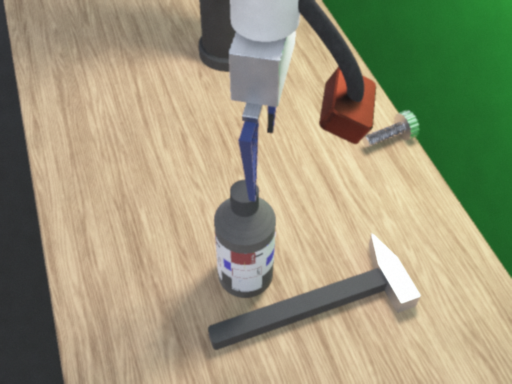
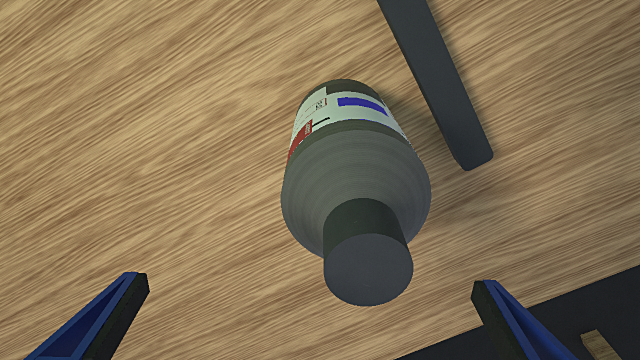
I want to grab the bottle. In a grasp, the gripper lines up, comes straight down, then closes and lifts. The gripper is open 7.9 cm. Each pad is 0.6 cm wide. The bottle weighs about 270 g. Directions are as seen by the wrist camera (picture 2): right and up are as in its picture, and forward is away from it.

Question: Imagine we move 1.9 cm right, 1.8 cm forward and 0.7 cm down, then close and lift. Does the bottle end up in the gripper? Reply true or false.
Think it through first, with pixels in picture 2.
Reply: Open fingertips: (241, 290) and (513, 295)
Their height above the table: 16.4 cm
Way in: clear.
Between the pads: nothing. They close 1.0 cm short of it.
Answer: false

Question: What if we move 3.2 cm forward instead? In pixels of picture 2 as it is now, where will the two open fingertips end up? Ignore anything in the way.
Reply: (191, 256) and (434, 261)

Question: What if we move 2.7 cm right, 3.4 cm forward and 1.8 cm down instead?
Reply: (275, 310) and (512, 315)

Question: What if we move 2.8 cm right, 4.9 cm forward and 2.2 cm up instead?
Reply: (283, 188) and (497, 193)
